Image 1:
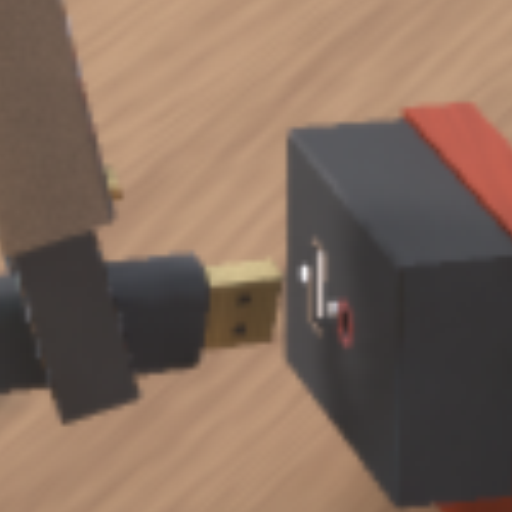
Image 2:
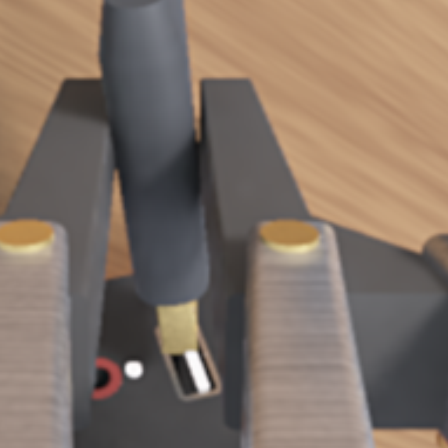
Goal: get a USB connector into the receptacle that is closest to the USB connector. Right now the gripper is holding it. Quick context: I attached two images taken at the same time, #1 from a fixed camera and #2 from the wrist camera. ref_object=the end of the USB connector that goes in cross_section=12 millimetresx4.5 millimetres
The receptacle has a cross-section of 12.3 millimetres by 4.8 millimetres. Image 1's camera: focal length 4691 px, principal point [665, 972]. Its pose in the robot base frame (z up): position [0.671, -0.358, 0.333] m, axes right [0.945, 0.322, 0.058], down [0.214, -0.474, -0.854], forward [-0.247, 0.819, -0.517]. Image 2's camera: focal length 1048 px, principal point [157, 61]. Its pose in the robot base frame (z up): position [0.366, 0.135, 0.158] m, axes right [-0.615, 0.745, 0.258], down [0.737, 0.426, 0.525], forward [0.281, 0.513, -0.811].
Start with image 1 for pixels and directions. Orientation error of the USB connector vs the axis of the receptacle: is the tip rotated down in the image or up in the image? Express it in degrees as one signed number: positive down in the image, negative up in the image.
-1

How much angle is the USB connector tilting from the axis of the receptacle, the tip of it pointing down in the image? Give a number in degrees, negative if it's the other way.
-1

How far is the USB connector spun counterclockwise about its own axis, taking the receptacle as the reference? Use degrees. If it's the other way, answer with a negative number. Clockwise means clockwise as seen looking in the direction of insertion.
-15

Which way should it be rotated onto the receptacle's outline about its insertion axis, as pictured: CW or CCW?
CCW

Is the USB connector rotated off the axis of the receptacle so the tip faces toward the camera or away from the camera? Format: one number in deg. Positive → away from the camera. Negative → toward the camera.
6

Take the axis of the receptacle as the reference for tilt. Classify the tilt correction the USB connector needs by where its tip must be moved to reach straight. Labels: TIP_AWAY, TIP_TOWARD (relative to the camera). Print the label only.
TIP_TOWARD

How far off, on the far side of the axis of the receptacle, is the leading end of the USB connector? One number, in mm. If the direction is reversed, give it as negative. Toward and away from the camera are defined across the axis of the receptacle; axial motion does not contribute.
-0.4
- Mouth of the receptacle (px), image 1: [317, 287]
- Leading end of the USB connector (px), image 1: [272, 300]
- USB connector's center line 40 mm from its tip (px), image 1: [10, 333]
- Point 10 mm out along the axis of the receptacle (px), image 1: [251, 293]
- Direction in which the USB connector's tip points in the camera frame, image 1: [0.89, -0.18, 0.42]
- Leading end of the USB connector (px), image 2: [179, 318]
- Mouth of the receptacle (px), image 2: [187, 358]
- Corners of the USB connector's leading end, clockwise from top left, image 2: [162, 286], [194, 284], [197, 353], [163, 355]
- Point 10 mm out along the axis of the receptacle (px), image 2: [188, 306]
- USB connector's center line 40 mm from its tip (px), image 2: [149, 81]
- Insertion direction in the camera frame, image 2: [0.01, 0.84, 0.55]
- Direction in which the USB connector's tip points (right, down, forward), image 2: [0.10, 0.81, 0.58]
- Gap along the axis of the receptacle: 7.0 mm
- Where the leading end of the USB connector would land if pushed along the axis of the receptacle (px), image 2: [179, 354]
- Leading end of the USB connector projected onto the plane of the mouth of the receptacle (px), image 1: [319, 296]
